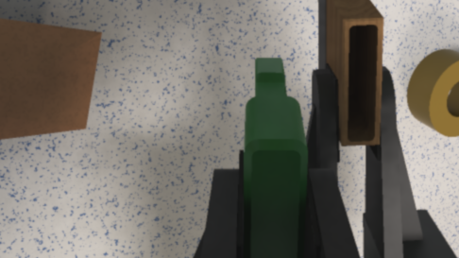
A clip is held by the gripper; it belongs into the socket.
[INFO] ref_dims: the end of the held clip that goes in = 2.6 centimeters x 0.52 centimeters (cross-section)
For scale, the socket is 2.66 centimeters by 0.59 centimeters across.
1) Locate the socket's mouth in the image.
(362, 85)
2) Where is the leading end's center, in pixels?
(267, 113)
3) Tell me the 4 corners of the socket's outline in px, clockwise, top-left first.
(349, 25), (378, 24), (374, 140), (347, 142)
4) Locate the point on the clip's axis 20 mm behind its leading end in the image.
(270, 173)
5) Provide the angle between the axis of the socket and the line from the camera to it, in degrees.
28.6
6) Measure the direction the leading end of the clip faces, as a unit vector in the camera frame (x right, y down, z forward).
[-0.01, -0.29, 0.96]
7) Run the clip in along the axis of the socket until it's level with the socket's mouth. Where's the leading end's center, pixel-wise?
(266, 96)
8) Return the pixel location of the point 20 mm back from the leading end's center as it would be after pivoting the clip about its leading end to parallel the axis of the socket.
(273, 174)
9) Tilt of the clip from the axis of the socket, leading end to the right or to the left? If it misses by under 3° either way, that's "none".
none
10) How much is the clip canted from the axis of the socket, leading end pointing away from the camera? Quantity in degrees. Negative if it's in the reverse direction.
0.9
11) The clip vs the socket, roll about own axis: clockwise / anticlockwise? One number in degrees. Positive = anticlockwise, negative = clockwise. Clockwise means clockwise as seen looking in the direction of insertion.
-2.7
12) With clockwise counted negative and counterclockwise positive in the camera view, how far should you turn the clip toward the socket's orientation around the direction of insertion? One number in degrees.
+2.7°
